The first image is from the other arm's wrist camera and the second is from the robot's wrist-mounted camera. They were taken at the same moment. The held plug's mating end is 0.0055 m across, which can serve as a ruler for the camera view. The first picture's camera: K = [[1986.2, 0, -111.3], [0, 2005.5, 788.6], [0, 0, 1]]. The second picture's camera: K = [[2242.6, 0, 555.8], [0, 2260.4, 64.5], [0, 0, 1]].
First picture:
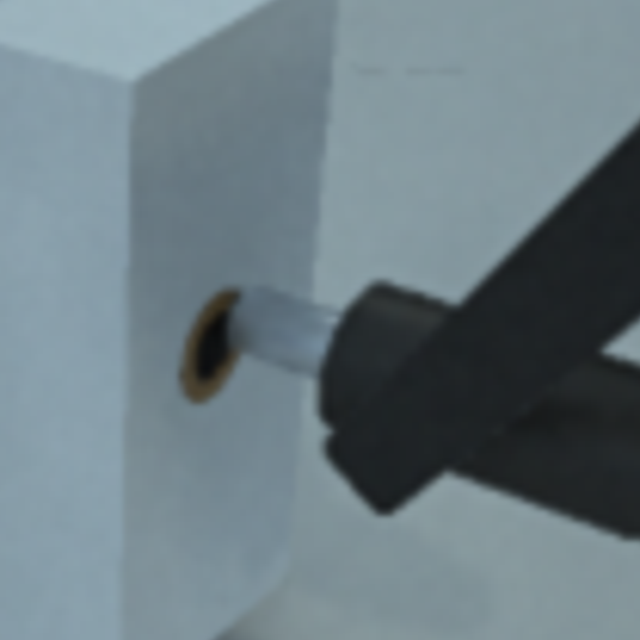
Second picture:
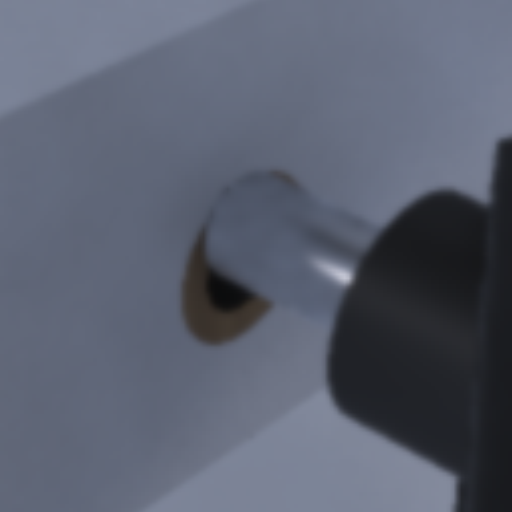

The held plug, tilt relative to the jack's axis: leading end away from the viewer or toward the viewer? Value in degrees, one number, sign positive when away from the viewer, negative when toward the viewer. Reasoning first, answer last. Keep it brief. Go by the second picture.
If it were straight, the held plug would be seen about 57° from end-on
It's seen about 57° from end-on
Its tail end leans 57 - 57 = 0°
=> 0
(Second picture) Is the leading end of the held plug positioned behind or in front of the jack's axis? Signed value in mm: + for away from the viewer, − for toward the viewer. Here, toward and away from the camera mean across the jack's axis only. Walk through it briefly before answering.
The second picture: leading end at (231, 216), jack at (245, 258)
The first picture: leading end at (238, 315), jack at (214, 346)
Let g be the gap along the axis, d the offset away from the second picture's camera, and s the offset downward in the second picture
s ≈ -1.5 mm
In the second picture it looks -1.5 mm out along the axis: 0.84 g + 0.54 d = -1.5
In the first picture it looks -2.9 mm across the axis (down is positive): 1.0 d - 0.09 s = -2.9
Solving: g = 0.2 mm, d = -3.0 mm
=> -3.0
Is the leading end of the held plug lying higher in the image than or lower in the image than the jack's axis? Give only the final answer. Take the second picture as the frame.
Higher
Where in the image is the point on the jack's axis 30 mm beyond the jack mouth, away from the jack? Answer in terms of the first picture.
(560, 471)
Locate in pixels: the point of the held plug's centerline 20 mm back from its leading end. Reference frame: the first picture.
(462, 392)
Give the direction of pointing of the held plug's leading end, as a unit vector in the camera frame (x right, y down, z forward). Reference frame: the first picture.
[-0.75, -0.41, 0.52]
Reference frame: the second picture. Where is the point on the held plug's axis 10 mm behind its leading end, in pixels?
(390, 296)
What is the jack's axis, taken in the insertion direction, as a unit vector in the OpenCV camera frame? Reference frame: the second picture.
[-0.82, -0.35, 0.46]
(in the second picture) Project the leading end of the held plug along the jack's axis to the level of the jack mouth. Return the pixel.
(229, 215)
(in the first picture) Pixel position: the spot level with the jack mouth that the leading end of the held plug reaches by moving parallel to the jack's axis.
(237, 314)
